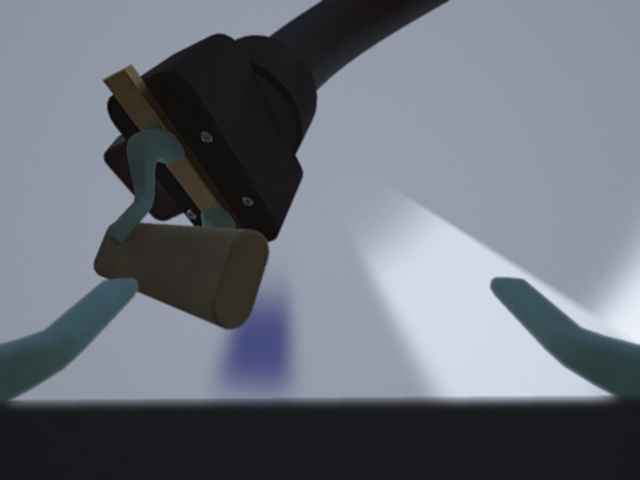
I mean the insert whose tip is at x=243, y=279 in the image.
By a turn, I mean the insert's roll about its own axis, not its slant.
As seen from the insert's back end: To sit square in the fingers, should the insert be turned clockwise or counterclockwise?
counterclockwise
